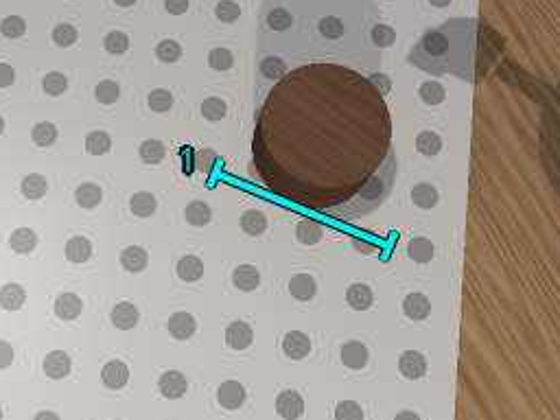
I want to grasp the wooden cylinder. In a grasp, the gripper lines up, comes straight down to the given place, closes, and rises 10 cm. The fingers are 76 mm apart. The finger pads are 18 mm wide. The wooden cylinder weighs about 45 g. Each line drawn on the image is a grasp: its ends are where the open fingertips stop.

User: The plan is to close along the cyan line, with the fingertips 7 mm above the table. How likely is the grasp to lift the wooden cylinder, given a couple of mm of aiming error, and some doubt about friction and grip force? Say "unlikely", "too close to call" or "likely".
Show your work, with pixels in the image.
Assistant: Open fingertips: (215, 173) and (389, 246)
Way in: clear.
The fingers overlap it by 29 mm from their tips.
They meet a corner or a slope.
That's too steep for friction to hold.
Answer: unlikely
